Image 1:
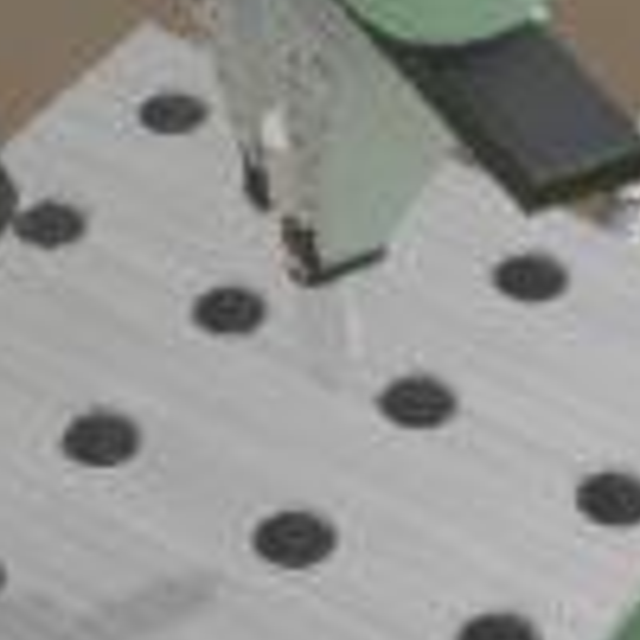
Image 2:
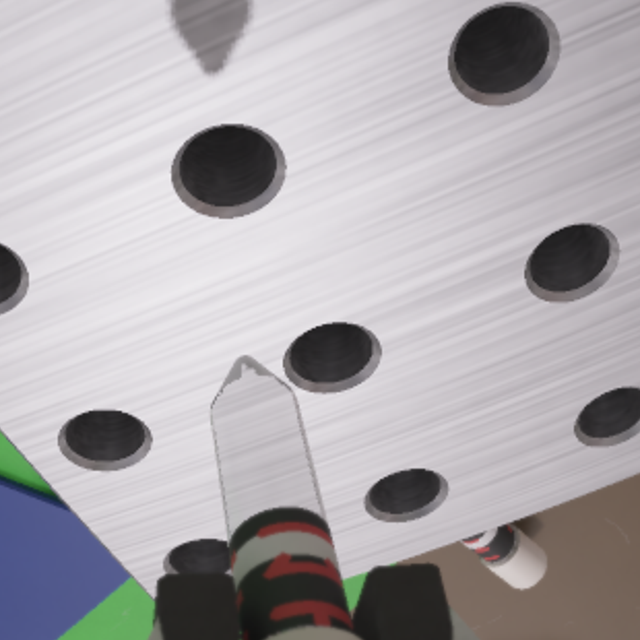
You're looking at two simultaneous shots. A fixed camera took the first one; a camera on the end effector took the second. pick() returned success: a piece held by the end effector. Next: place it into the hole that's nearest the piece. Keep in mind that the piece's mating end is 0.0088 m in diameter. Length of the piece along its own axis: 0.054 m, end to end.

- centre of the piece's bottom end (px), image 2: (244, 363)
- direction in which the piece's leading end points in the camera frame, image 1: [0.09, 0.80, 0.59]
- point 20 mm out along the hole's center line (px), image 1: (300, 438)
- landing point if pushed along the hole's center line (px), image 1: (322, 525)
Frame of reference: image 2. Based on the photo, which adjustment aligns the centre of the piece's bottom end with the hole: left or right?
right
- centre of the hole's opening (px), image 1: (293, 534)
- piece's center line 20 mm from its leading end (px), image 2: (270, 493)
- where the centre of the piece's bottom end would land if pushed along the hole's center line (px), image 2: (223, 204)
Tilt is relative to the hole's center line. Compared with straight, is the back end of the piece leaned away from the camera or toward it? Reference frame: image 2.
Toward the camera
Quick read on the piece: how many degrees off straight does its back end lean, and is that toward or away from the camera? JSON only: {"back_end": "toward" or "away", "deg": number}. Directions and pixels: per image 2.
{"back_end": "toward", "deg": 8.4}
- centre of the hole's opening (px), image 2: (228, 172)
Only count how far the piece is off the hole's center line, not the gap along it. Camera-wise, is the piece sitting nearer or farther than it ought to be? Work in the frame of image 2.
farther
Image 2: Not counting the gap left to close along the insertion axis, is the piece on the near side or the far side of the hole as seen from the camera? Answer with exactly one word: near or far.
far
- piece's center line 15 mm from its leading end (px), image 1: (323, 320)
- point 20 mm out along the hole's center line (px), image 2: (245, 280)
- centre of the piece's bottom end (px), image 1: (332, 392)
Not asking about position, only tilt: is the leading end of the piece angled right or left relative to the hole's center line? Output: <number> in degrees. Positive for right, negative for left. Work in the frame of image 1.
8.0
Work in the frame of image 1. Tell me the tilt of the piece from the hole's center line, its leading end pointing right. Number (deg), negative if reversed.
8.0
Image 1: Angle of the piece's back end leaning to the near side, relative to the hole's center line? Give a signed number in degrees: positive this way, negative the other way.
3.8
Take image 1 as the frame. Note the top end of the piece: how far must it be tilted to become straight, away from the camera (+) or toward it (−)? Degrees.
3.8°
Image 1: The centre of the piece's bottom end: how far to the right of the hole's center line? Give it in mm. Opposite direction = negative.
4.3
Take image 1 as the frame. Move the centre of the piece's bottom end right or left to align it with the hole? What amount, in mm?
left, 4.3 mm
